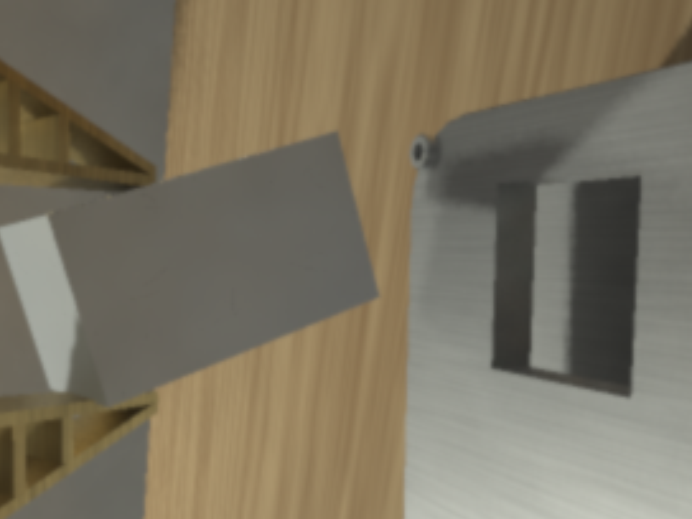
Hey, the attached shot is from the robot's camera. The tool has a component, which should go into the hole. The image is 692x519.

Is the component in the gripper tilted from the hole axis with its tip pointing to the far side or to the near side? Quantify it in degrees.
Far side, 9 deg
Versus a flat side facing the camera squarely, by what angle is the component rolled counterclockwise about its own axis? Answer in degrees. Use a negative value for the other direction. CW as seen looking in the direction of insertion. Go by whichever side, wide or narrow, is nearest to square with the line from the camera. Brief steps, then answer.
Across its tip, its midline runs from (290, 143) to (331, 296)
Square to the camera, that would run from (286, 145) to (336, 296)
So it's rolled about 6° clockwise
Answer: -6
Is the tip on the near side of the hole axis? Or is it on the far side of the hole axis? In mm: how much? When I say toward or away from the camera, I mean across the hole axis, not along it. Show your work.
Tip at (311, 221), hole at (557, 280)
Gap along the axis ≈ 20.5 mm
Pushed straight in, it lands at (410, 223)
Its miss has a component of 146.6 px to the far side
Scale that way ≈ 3.57 px/mm
Offset = 146.6 / 3.57 = 41.1 mm
Answer: Far side, 41.1 mm
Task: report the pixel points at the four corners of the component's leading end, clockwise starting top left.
(251, 154), (337, 130), (379, 297), (290, 296)
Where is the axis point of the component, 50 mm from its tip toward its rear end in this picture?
(55, 309)
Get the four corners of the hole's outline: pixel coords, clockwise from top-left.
(497, 183), (641, 169), (631, 398), (491, 368)
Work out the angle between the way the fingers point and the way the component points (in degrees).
24 deg
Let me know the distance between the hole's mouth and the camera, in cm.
13.7 cm
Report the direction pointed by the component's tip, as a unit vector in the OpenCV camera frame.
[0.84, -0.32, 0.44]
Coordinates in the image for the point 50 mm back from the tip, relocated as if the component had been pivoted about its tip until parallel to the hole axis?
(29, 216)
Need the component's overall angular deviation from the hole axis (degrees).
19 deg
